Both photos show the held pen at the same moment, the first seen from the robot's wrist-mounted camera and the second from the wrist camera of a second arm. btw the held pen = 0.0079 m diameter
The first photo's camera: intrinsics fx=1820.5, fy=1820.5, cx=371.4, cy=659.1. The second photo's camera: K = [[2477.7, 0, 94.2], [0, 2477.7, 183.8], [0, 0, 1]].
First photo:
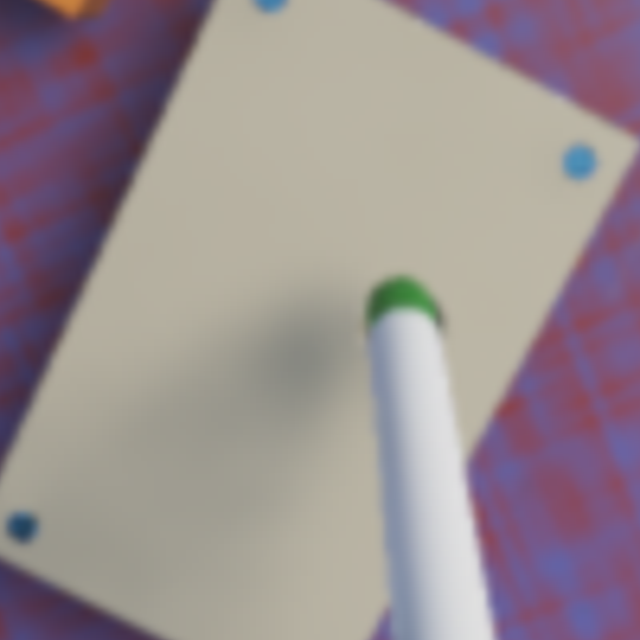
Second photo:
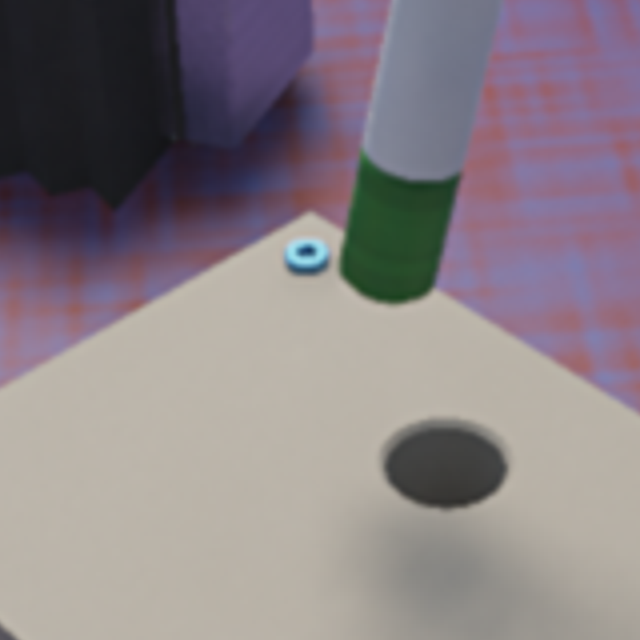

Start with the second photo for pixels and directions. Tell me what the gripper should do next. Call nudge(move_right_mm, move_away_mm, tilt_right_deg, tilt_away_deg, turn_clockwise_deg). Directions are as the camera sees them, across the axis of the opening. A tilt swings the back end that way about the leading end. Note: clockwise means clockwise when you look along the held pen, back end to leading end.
nudge(4.6, -2.0, -11, -1, 0)
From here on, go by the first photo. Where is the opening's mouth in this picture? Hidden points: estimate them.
(401, 326)
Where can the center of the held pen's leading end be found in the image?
(399, 306)
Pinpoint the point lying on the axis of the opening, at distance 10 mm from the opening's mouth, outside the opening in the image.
(398, 339)
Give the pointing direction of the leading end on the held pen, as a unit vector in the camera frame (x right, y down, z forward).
[-0.03, -0.49, 0.87]
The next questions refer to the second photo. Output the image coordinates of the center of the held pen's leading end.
(384, 282)
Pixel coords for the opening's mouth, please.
(445, 462)
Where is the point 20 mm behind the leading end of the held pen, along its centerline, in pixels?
(432, 70)
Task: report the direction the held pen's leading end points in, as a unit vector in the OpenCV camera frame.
[-0.11, 0.81, 0.58]
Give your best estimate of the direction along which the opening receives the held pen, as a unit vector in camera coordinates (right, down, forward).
[0.09, 0.81, 0.58]
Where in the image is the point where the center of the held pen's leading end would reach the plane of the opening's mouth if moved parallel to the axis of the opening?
(389, 446)
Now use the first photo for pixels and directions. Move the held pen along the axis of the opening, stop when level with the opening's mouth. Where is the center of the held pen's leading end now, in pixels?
(404, 286)
